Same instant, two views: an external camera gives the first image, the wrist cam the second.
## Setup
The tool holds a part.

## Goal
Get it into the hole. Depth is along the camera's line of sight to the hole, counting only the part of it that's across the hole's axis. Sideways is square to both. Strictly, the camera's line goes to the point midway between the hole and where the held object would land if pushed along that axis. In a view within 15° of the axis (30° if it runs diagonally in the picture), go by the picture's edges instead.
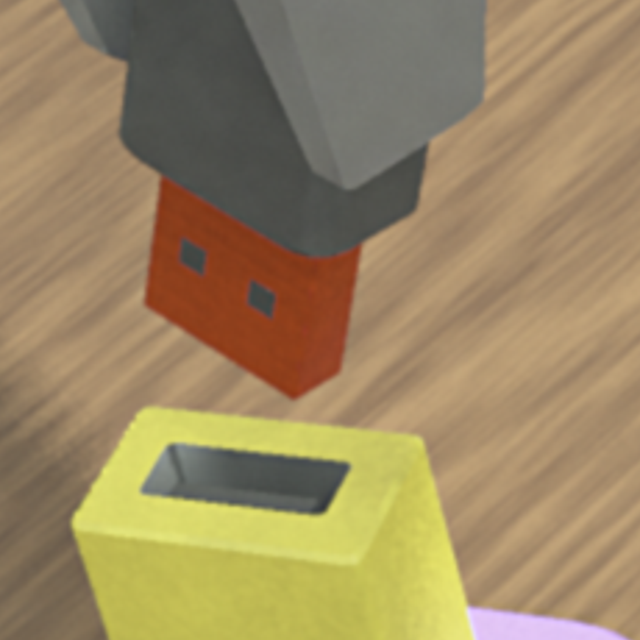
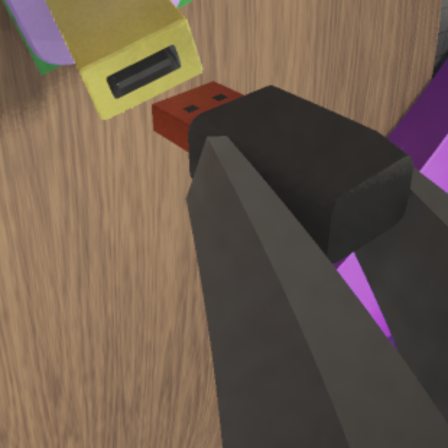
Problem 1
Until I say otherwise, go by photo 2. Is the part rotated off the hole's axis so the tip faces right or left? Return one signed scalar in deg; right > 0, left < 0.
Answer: -19
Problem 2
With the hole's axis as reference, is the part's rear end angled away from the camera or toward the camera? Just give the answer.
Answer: Toward
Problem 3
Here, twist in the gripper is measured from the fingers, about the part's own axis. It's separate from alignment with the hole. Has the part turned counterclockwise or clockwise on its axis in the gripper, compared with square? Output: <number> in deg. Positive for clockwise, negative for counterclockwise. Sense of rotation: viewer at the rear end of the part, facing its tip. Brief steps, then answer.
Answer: Across its tip, its midline runs from [182, 91] to [184, 119]
Square in the fingers, that would run from [185, 90] to [182, 119]
So it's rolled about 13° counterclockwise
Answer: -13
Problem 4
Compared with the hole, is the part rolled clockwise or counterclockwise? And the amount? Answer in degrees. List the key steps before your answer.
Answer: Across its tip, its midline runs from [182, 91] to [184, 119]
Matched to the hole, that would run from [179, 93] to [188, 116]
So it's rolled about 18° clockwise
Answer: 18° clockwise
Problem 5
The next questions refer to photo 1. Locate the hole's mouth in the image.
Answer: [244, 478]
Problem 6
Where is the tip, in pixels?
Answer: [240, 340]
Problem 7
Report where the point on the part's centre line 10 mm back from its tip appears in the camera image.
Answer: [261, 203]
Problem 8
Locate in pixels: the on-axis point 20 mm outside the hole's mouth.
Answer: [166, 218]
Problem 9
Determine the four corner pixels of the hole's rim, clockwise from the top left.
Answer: [168, 441], [354, 462], [324, 517], [135, 494]
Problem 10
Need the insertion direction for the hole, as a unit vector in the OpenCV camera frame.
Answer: [0.31, 0.84, 0.44]
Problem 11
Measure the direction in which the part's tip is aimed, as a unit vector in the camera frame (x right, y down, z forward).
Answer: [-0.03, 0.86, 0.50]
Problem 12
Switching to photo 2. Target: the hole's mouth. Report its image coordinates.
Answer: [144, 72]
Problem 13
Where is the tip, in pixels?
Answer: [183, 105]
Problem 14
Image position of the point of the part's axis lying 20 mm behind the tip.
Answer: [272, 152]
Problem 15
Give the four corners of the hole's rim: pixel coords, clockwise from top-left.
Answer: [104, 77], [174, 43], [182, 67], [114, 100]
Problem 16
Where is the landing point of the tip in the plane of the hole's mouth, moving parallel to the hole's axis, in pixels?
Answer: [158, 66]
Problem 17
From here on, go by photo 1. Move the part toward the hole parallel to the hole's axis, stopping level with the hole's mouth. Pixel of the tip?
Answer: [282, 484]
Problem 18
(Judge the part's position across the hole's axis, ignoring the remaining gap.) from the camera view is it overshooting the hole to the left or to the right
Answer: to the right
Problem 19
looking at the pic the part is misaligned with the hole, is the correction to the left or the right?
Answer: to the left
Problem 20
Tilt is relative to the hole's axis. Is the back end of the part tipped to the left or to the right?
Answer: right
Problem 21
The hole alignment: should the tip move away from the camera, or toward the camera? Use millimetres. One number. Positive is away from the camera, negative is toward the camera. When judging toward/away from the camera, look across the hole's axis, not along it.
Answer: 1.6
